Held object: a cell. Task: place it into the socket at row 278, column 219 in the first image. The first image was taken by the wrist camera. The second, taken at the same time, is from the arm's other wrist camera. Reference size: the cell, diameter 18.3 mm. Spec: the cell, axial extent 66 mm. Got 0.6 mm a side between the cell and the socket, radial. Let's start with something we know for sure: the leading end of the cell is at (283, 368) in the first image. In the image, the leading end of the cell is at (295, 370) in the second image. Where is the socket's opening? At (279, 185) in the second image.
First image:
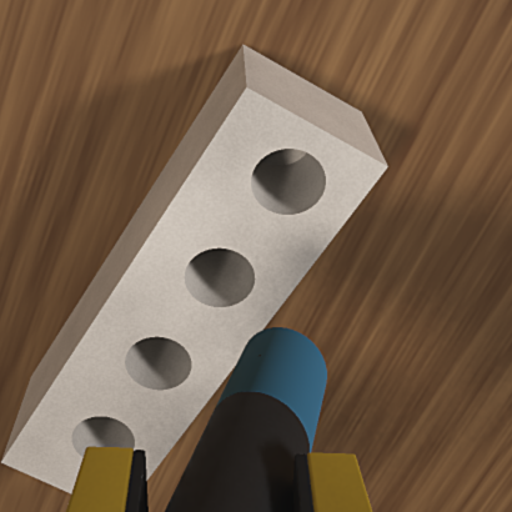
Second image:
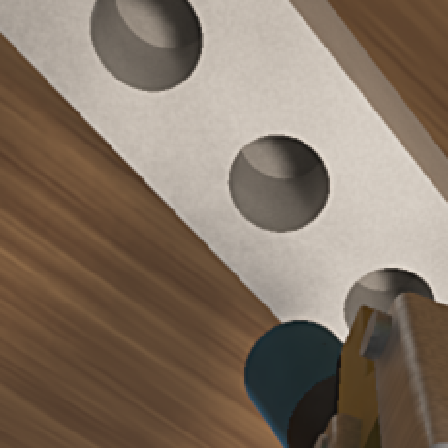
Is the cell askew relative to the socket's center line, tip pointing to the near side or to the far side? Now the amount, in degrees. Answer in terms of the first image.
Far side, 15°

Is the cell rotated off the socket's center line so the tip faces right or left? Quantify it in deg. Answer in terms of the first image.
Right, 14°

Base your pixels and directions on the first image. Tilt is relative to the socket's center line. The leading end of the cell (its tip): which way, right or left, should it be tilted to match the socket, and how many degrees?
Left, 14°

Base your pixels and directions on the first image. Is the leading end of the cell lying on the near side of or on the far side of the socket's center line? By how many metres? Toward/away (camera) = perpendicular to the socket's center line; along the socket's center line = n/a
Near side, 0.0080 m

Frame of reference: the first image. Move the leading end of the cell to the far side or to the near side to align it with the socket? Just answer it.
Far side

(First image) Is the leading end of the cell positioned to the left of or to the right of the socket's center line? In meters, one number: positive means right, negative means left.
+0.0143

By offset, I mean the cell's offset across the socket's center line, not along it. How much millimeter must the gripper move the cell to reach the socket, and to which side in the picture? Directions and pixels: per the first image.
14.3 mm to the left
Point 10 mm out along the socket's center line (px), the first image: (219, 302)
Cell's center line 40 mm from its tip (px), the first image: (237, 499)
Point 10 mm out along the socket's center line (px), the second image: (277, 206)
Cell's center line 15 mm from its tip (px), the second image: (323, 403)
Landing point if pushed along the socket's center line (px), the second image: (299, 261)
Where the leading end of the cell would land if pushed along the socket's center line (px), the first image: (271, 251)
